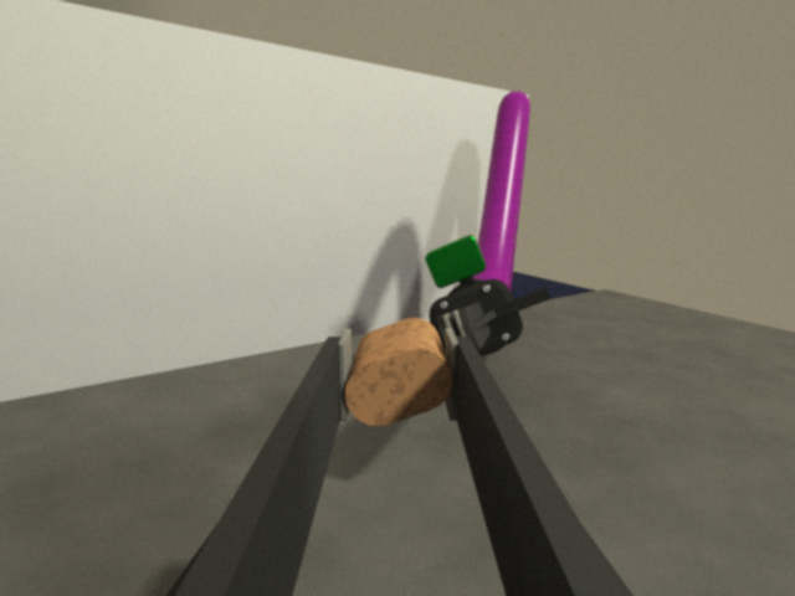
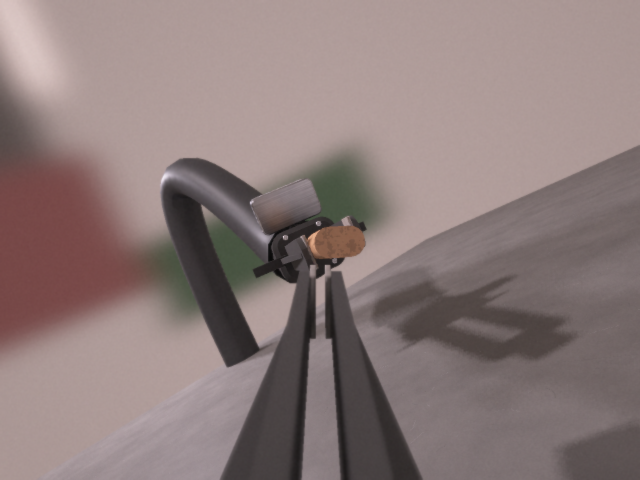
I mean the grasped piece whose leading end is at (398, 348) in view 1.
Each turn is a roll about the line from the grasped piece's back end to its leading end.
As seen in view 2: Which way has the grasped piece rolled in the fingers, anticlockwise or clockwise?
Clockwise
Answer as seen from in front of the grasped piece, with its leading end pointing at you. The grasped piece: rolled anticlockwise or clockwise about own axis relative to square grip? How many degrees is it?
Clockwise, 20 degrees
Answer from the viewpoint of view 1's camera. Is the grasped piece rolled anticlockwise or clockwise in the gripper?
Anticlockwise
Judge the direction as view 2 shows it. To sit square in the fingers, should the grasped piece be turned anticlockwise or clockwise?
Anticlockwise
